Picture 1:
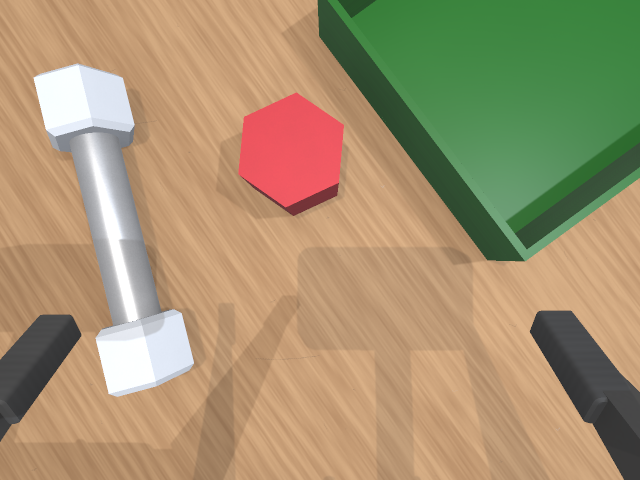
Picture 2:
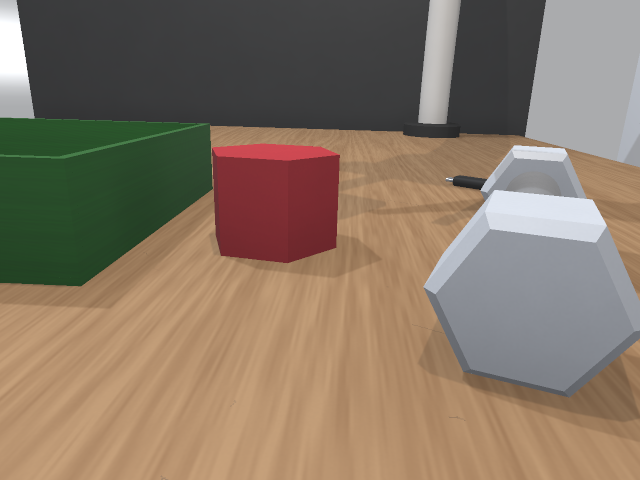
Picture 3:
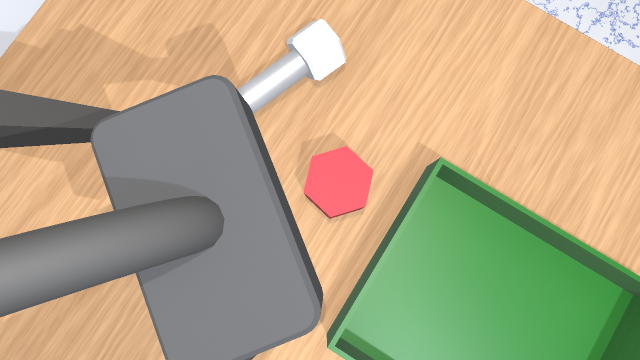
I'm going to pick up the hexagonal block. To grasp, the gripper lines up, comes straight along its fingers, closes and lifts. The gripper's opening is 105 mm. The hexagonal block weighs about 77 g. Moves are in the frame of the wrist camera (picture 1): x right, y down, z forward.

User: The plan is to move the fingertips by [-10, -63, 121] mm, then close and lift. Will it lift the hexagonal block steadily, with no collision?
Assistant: Yes

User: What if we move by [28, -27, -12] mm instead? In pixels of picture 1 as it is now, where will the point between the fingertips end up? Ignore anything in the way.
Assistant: [438, 201]

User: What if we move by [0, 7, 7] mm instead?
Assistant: [303, 342]

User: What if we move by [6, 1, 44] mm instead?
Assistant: [324, 299]
